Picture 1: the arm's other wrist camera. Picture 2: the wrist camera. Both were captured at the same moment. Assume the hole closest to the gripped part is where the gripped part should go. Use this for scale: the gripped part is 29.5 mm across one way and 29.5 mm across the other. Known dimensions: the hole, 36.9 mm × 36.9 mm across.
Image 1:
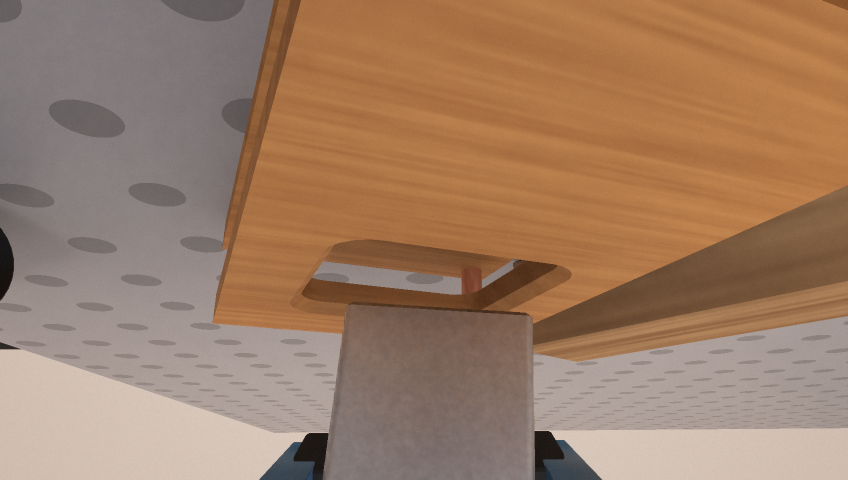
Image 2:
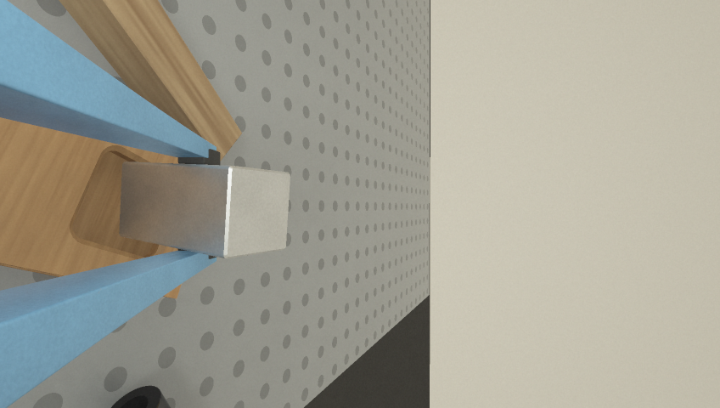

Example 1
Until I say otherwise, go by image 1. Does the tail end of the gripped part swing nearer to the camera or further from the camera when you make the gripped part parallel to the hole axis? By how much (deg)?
further, 5°
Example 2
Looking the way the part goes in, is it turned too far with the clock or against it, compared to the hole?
Against it
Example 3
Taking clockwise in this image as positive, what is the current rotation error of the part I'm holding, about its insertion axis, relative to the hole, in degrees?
-22°
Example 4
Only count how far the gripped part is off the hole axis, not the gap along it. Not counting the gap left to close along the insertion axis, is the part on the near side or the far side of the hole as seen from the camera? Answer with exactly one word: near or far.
far
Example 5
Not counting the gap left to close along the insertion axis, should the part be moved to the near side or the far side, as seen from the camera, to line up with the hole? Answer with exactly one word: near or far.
near
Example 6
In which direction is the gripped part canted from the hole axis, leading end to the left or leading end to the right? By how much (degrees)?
right, 4°
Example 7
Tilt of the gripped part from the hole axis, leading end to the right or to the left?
right
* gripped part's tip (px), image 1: (437, 334)
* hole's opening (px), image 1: (421, 292)
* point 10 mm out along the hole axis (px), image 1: (421, 349)
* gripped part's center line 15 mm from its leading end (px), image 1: (432, 421)
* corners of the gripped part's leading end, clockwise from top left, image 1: (350, 301), (528, 312), (507, 361), (366, 352)
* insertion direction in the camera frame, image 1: [-0.01, -0.93, 0.38]
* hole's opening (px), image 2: (134, 206)
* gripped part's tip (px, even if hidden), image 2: (156, 199)
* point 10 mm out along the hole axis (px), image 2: (151, 206)
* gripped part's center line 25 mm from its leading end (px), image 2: (194, 204)
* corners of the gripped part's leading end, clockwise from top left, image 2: (123, 163), (187, 169), (184, 230), (119, 234)
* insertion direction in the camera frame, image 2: [-0.91, 0.00, 0.41]
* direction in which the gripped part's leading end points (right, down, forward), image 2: [-0.87, -0.08, 0.48]
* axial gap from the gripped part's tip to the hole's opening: 6.5 mm
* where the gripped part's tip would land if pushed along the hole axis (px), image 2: (145, 199)
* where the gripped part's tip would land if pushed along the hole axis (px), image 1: (437, 299)
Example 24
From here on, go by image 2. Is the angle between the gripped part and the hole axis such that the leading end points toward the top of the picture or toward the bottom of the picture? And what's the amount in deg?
up, 4°
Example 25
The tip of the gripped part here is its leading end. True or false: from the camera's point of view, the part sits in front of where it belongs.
False
